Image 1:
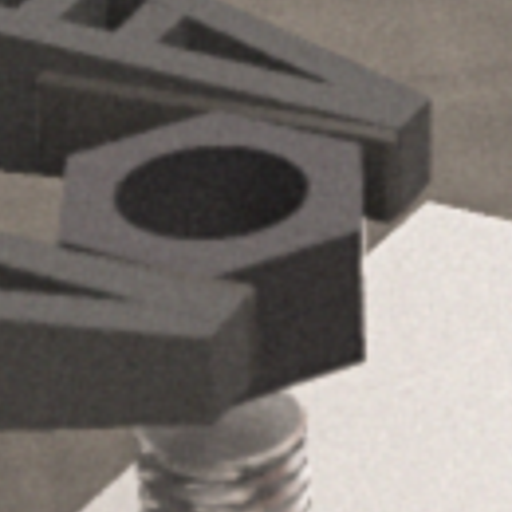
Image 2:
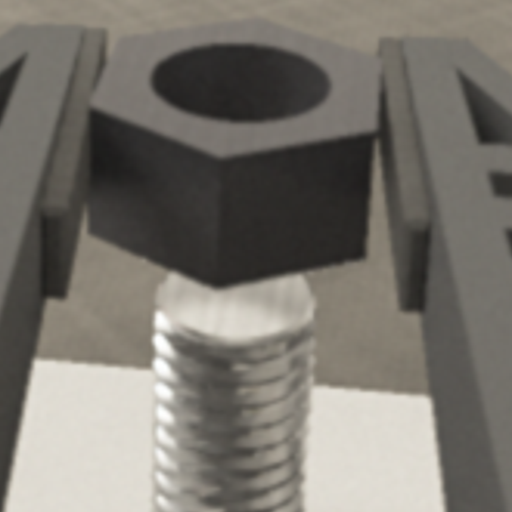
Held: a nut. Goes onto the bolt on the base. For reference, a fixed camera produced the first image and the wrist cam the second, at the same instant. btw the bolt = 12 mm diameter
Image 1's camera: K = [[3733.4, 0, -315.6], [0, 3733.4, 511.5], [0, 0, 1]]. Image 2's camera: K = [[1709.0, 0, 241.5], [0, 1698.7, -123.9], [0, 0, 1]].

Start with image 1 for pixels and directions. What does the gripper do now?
It's lined up and straight, so push it straight on.
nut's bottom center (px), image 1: (218, 326)
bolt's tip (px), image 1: (219, 417)
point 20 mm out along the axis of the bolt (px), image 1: (205, 154)
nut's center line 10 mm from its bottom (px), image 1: (210, 194)
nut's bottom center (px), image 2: (235, 209)
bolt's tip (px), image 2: (236, 293)
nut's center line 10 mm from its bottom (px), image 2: (240, 83)
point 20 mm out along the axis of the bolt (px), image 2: (245, 44)
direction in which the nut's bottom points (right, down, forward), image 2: [-0.04, 0.94, 0.33]
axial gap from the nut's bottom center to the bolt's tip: 7 mm
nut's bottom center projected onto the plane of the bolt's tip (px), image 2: (232, 293)
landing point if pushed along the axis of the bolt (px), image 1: (222, 415)
